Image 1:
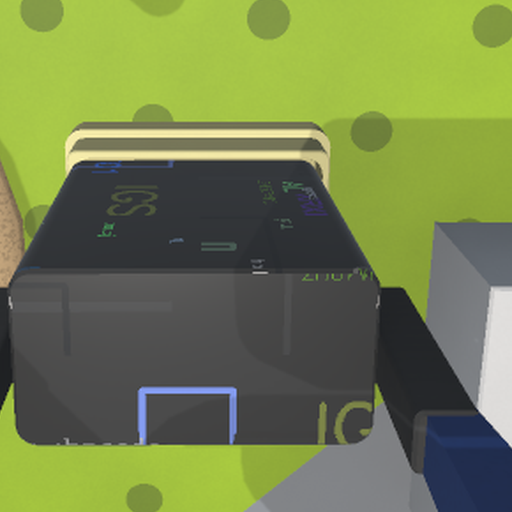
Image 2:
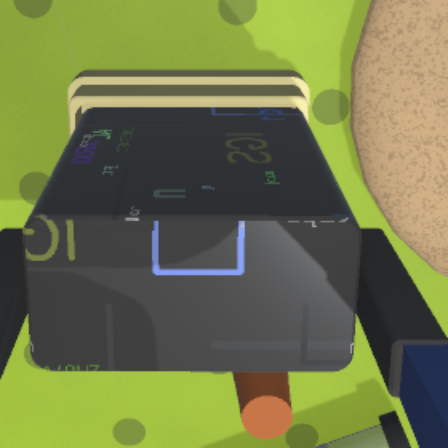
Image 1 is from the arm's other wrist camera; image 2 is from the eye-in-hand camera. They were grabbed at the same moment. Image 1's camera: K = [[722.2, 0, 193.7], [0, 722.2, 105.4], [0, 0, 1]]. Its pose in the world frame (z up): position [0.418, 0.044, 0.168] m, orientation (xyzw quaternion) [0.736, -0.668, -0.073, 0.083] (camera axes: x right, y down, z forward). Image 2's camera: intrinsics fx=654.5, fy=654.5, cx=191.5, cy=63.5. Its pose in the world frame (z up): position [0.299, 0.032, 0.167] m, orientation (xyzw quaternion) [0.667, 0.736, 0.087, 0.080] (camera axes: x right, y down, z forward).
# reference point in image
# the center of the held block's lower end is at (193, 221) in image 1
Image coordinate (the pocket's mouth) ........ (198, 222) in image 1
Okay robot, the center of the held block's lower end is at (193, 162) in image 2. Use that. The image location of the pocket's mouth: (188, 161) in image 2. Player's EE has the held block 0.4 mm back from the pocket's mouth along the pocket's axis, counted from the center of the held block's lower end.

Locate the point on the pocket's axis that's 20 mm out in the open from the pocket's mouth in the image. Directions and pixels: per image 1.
(198, 261)
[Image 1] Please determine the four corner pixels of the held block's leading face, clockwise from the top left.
(72, 162), (313, 161), (309, 278), (76, 279)
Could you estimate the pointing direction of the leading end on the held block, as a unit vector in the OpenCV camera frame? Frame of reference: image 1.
[-0.01, -0.21, 0.98]
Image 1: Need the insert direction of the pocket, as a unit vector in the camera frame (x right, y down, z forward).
[0.00, -0.22, 0.98]
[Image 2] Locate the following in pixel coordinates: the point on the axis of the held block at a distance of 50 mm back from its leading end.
(191, 279)
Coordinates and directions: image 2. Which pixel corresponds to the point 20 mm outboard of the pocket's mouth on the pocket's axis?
(187, 196)
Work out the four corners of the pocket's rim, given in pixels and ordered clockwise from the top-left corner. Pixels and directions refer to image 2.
(74, 102), (302, 103), (297, 216), (79, 216)
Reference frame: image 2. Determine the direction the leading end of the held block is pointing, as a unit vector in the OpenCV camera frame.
[0.01, -0.25, 0.97]
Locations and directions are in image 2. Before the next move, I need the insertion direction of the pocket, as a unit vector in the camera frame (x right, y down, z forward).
[0.00, -0.23, 0.97]
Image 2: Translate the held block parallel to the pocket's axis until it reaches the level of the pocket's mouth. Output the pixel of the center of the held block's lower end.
(193, 161)
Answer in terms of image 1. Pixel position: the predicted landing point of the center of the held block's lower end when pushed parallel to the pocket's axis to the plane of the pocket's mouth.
(193, 220)
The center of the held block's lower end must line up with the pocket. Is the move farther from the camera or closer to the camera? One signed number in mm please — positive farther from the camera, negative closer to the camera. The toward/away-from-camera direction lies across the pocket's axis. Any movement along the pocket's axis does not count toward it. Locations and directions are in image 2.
-0.2
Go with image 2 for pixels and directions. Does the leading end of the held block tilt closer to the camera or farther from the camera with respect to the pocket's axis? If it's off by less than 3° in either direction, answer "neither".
neither
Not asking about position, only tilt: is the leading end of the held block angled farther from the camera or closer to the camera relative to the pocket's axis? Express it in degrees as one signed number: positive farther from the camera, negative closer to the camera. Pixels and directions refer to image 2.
-0.6
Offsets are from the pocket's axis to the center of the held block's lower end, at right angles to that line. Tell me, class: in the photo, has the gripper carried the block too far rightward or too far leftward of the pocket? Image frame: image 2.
It has carried it too far rightward.
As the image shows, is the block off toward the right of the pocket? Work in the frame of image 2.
Yes
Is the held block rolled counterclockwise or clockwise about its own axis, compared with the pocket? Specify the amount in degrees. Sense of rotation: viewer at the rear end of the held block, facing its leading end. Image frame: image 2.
0.0°
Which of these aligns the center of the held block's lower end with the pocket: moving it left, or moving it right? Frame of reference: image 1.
Right
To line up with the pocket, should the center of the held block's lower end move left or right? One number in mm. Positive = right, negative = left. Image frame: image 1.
+1.1
